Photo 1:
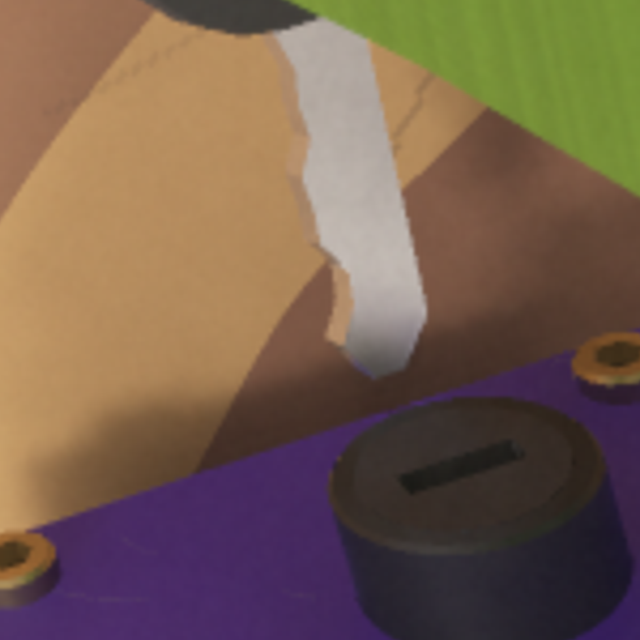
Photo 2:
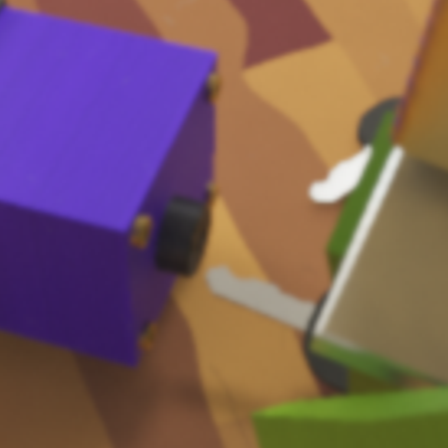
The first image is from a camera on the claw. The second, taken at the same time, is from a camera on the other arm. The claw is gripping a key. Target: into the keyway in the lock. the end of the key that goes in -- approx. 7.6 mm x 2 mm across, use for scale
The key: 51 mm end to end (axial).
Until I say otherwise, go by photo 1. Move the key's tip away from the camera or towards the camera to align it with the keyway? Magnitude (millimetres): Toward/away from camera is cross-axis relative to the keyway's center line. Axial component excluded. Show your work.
Photo 1: leading end at (381, 369), keyway at (461, 467)
Photo 2: leading end at (208, 274), keyway at (201, 241)
Let g be the gap along the axis, d the offset away from photo 1's camera, and s the offset to the right in photo 1
s ≈ -3.2 mm
In photo 1 it looks 7.0 mm out along the axis: 0.84 g + 0.54 d + 0.01 s = 7.0
In photo 2 it looks 6.9 mm across the axis (down is positive): 0.82 d + 0.57 s = 6.9
Solving: g = 1.5 mm, d = 10.6 mm
So: towards, 10.6 mm
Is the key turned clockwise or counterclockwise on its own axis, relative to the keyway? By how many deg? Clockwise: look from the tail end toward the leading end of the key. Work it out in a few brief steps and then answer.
Across its leading end, its midline runs from (367, 374) to (395, 364)
Matched to the keyway, that would run from (365, 373) to (397, 365)
So it's rolled about 16° counterclockwise
So: counterclockwise, 16°
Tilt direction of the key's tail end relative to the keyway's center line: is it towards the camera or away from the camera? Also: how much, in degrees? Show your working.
If it were straight, the key would be seen about 60° from end-on
It's seen about 67° from end-on
Its tail end leans 67 - 60 = 7° away from the camera, so its leading end points towards the camera
So: away, 7°
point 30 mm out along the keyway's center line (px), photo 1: (342, 43)
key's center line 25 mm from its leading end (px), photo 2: (309, 316)
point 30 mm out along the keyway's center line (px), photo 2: (334, 274)
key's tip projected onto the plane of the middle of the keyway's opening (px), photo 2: (201, 272)
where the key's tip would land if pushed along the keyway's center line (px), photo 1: (387, 389)
